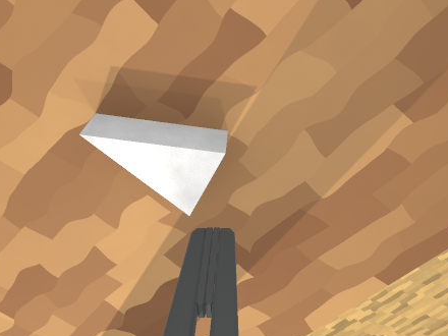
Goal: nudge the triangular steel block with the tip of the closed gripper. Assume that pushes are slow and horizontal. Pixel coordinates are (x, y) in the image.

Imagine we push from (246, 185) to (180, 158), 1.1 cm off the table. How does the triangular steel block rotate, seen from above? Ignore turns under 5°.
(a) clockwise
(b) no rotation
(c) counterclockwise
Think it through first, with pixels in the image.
In the image, it goes mostly left.
The center of mass is at (170, 157).
The push's line passes through the center of mass.
Pushing left, through the center of mass, slides it with almost no turn.
Answer: b
